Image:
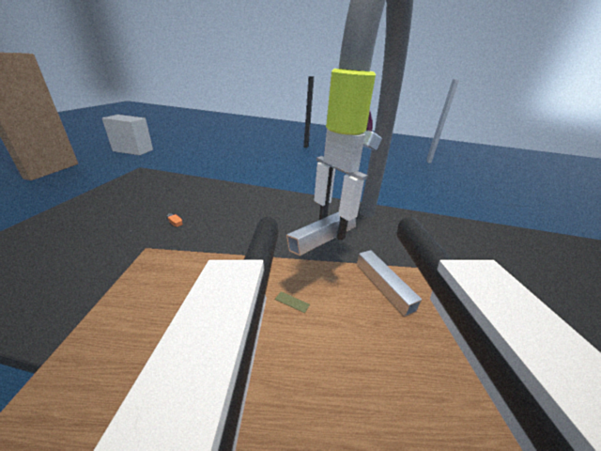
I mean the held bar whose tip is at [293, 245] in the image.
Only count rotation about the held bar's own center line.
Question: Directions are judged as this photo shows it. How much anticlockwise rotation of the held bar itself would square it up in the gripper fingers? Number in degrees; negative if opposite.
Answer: -17

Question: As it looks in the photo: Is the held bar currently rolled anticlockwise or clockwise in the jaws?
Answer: Anticlockwise

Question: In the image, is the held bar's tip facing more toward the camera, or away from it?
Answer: Toward

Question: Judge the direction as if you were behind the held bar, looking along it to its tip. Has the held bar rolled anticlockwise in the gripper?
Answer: No
